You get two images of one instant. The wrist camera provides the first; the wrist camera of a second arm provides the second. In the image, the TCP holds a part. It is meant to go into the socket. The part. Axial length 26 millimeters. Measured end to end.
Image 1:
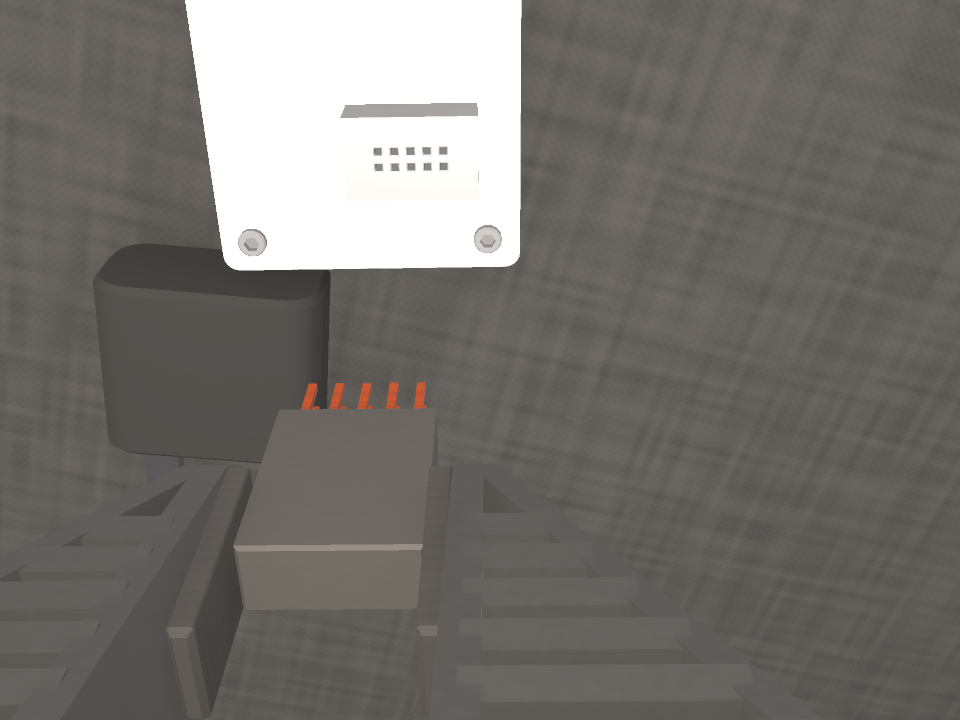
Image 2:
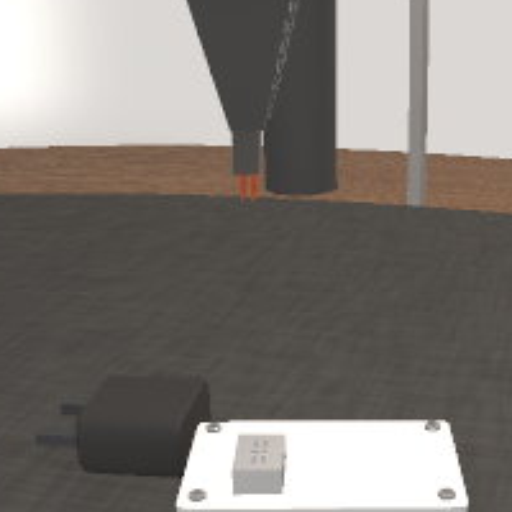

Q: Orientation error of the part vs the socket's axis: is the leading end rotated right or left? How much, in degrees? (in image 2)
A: Left, 1 deg
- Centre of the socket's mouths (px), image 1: (410, 159)
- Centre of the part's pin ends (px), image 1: (368, 397)
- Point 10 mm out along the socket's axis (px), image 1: (407, 181)
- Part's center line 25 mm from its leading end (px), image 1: (333, 574)
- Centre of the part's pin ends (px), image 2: (249, 195)
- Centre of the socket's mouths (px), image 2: (259, 451)
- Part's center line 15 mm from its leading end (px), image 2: (247, 136)
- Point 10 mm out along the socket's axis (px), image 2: (257, 418)
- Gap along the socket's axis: 71.4 mm
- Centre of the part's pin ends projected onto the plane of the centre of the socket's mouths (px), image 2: (259, 451)
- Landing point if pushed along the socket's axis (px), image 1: (410, 158)
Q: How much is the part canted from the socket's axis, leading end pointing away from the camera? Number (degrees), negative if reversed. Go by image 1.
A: 0
